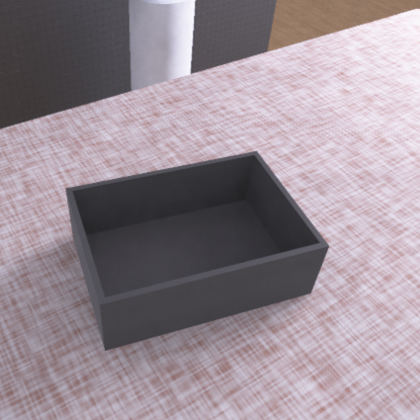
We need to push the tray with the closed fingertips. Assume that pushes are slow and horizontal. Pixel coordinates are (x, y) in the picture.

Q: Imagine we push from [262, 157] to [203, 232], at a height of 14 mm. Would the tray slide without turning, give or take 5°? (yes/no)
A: no
